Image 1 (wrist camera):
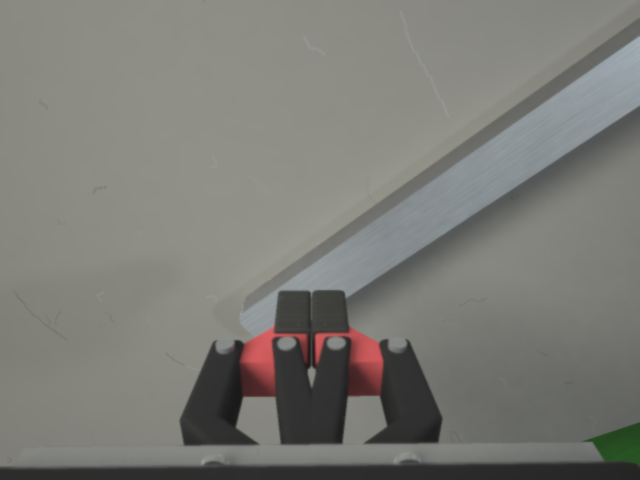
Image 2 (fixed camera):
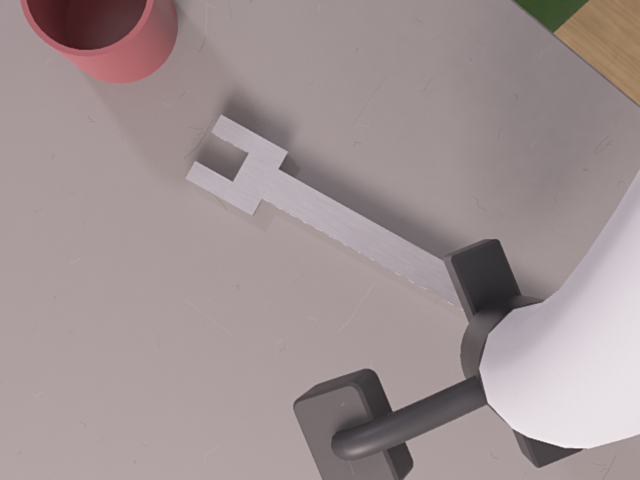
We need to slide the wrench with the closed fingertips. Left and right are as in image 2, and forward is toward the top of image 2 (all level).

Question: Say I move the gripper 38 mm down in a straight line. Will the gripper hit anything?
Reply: No
